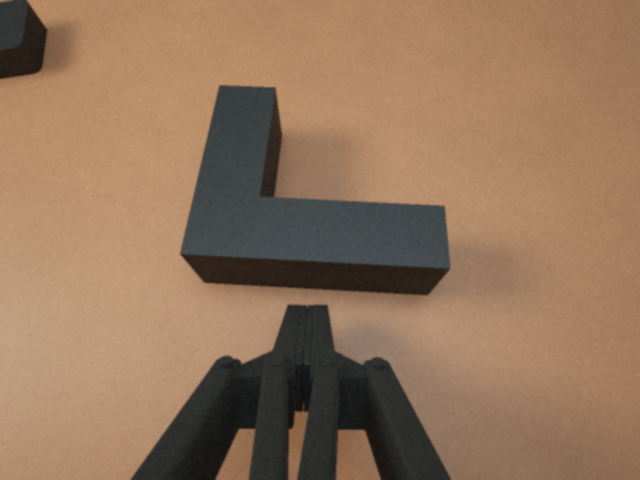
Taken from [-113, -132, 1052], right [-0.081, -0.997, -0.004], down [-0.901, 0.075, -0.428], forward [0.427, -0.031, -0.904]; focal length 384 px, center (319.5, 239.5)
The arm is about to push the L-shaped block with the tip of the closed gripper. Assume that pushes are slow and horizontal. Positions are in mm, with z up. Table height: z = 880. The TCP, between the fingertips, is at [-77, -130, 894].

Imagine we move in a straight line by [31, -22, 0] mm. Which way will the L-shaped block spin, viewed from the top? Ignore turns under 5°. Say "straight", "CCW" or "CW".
CCW

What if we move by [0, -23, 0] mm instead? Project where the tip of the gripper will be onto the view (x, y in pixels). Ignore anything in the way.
[363, 320]
